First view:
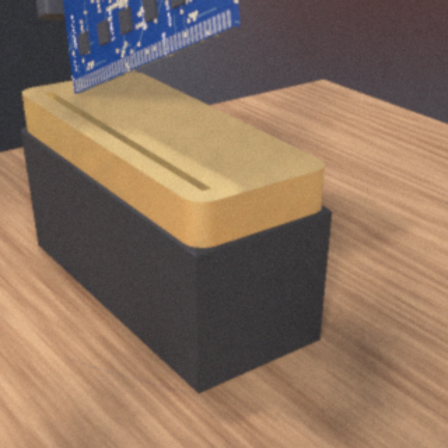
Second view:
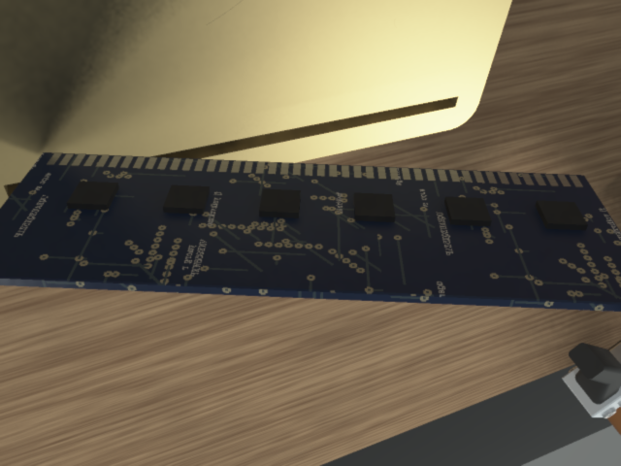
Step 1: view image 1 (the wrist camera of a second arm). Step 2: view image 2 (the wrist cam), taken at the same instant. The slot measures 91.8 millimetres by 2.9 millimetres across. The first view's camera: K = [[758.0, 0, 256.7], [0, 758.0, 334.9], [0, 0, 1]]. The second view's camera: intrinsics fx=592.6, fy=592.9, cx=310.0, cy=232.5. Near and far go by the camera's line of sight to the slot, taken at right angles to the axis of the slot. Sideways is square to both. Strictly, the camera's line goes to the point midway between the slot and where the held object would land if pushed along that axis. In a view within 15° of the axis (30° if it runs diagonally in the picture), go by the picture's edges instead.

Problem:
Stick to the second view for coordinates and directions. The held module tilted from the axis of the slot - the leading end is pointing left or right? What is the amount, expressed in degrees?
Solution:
17 degrees right
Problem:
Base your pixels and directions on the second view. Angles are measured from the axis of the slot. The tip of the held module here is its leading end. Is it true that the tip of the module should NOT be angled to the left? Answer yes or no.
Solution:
no
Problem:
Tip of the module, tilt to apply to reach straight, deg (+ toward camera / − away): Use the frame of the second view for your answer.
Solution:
20°
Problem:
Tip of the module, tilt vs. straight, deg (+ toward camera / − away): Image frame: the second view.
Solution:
-20°
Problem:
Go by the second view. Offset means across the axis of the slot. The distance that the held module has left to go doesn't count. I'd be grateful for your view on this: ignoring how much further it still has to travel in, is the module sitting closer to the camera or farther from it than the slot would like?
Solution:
closer
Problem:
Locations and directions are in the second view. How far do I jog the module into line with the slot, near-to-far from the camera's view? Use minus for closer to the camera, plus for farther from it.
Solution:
+5.9 mm
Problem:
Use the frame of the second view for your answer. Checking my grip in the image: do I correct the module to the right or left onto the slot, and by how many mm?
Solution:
Left, 6.4 mm
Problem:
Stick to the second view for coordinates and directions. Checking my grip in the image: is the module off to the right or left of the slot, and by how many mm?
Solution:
Right, 6.4 mm
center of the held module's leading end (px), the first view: (143, 66)
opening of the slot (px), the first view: (116, 134)
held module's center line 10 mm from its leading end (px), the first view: (139, 28)
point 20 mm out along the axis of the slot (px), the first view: (111, 63)
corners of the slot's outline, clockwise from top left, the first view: (45, 94), (53, 92), (209, 187), (200, 189)
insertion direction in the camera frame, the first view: [-0.03, 0.82, 0.57]
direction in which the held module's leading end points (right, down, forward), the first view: [0.09, 0.98, 0.17]
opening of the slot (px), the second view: (258, 141)
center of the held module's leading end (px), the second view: (313, 167)
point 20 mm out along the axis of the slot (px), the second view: (295, 209)
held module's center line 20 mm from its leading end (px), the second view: (310, 240)
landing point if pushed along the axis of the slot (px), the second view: (275, 104)
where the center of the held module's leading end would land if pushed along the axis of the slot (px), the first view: (147, 132)
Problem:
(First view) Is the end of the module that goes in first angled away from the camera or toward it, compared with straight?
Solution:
toward
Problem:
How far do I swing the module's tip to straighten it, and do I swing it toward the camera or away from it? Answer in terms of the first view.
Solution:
26°, away from the camera
